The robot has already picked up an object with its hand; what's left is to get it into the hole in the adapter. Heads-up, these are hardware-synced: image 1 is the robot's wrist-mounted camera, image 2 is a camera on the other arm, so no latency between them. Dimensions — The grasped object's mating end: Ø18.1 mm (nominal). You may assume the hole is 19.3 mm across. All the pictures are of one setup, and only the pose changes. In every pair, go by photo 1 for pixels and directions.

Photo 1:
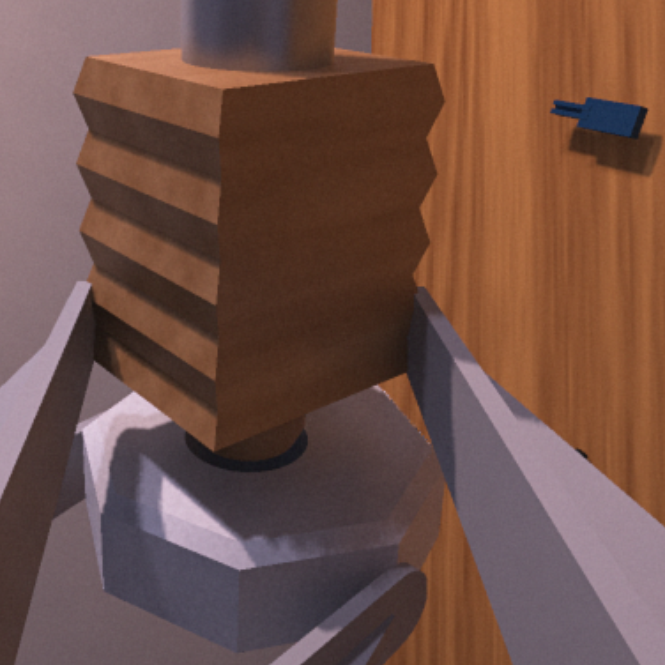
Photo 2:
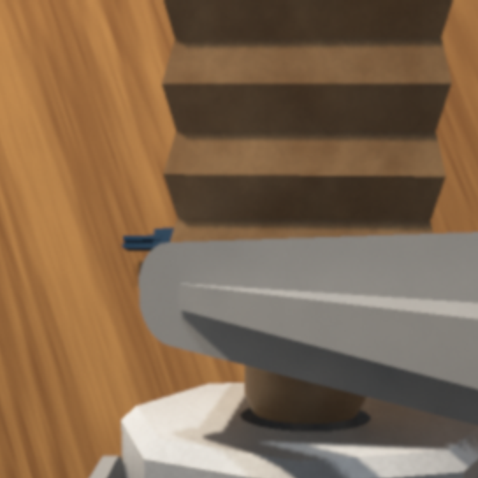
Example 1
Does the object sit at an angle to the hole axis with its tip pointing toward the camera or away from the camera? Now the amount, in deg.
0°
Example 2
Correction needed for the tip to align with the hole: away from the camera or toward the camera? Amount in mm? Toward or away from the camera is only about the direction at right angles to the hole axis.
0 mm
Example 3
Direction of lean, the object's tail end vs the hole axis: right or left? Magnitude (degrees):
0°
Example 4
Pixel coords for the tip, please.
(246, 432)
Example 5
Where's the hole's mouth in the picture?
(246, 436)
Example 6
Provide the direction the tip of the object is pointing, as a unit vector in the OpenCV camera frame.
[-0.01, 0.94, 0.35]

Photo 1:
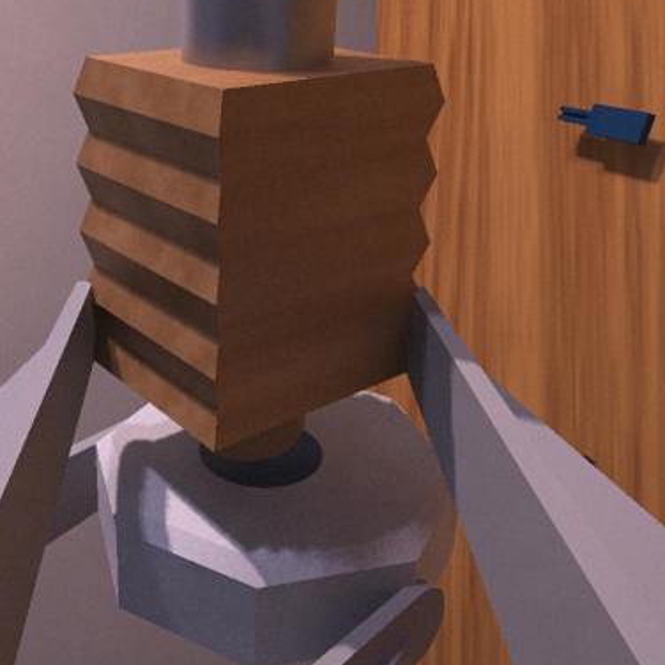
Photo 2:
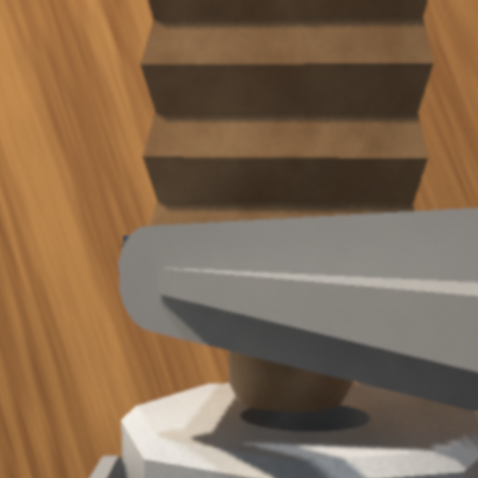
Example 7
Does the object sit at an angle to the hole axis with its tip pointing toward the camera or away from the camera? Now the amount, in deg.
0°
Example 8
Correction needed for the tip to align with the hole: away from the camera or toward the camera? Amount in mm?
toward, 1 mm
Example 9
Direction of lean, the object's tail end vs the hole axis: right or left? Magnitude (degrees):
0°
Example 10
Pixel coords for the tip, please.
(246, 432)
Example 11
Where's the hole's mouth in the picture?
(260, 450)
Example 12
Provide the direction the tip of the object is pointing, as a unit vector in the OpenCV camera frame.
[-0.01, 0.94, 0.35]

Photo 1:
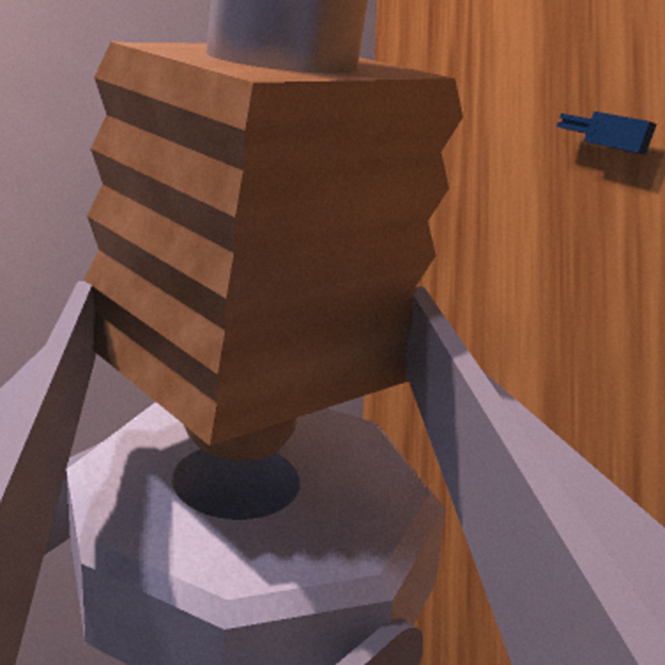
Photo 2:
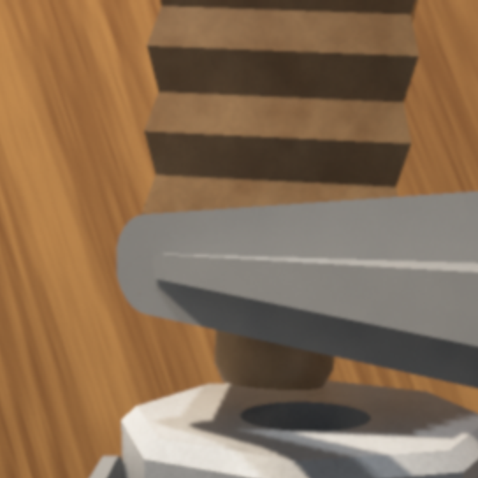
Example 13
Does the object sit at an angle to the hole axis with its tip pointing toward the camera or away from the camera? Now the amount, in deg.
toward, 1°
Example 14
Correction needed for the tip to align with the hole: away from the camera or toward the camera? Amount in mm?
toward, 7 mm
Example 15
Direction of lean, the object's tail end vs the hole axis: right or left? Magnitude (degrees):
right, 5°
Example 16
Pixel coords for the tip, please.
(235, 432)
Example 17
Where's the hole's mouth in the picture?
(235, 479)
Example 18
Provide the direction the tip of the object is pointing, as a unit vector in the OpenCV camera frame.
[-0.09, 0.94, 0.34]

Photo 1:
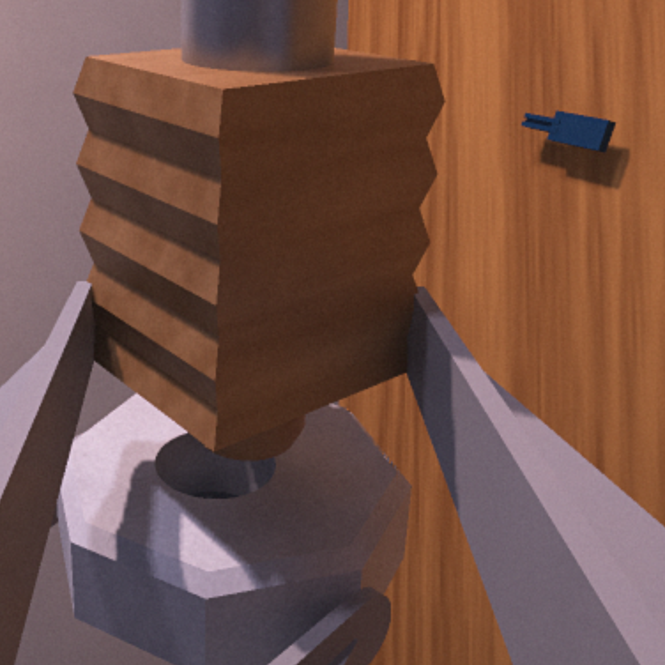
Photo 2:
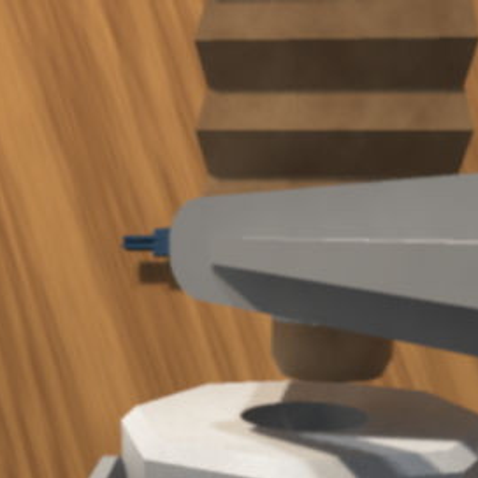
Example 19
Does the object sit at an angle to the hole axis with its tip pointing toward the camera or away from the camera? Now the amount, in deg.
0°
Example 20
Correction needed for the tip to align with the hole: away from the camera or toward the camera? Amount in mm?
away, 1 mm
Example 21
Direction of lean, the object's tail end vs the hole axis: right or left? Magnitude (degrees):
0°
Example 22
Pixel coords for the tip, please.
(246, 432)
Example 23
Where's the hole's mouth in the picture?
(215, 462)
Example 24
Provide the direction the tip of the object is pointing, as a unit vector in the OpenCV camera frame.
[-0.01, 0.94, 0.35]

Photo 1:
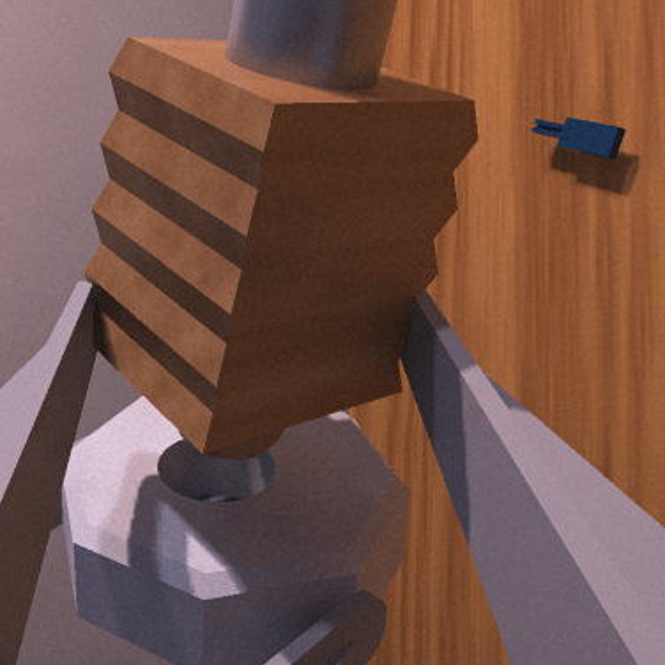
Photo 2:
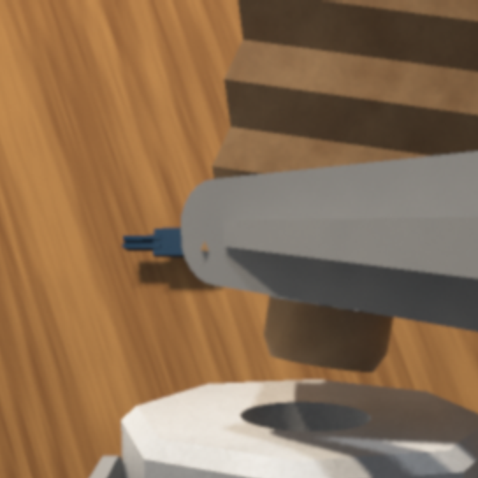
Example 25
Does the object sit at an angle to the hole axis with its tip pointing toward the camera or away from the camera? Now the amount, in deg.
away, 3°
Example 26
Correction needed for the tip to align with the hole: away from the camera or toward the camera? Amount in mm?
away, 2 mm
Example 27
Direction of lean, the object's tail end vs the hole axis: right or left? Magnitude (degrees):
right, 9°
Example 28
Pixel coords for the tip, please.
(224, 429)
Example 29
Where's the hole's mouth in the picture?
(216, 465)
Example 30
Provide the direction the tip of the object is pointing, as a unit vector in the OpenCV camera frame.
[-0.16, 0.91, 0.39]

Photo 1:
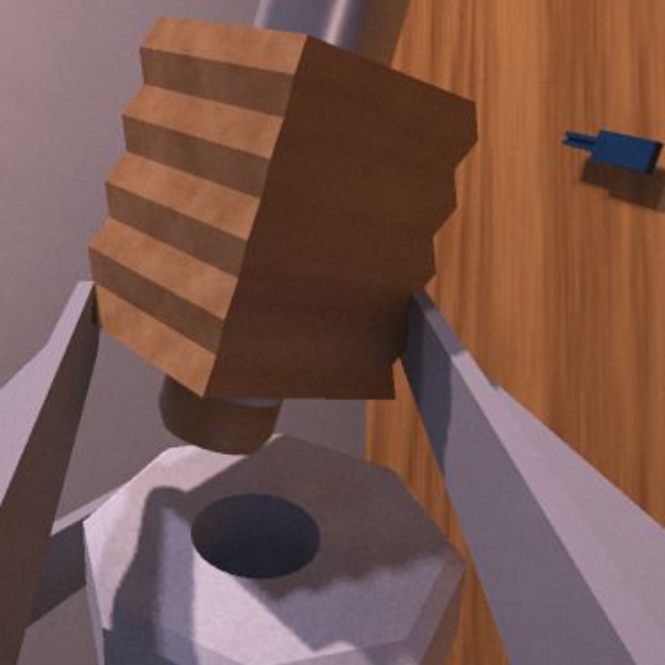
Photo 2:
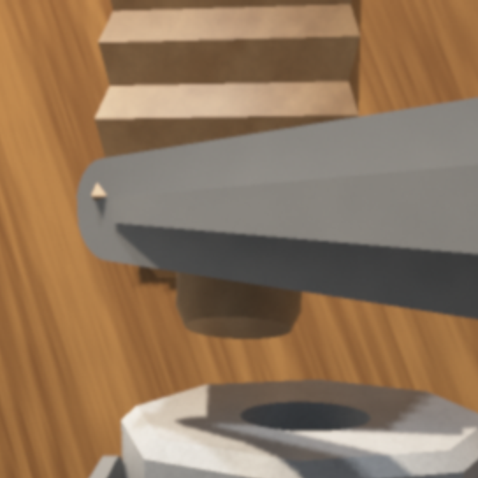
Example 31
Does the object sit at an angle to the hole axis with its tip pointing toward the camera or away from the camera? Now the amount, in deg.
toward, 13°
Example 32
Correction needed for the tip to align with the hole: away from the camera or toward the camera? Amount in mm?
toward, 7 mm
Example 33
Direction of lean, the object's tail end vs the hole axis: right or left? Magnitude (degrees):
right, 14°
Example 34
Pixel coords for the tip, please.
(210, 432)
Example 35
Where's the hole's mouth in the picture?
(255, 533)
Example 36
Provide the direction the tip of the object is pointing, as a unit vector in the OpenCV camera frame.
[-0.26, 0.95, 0.14]
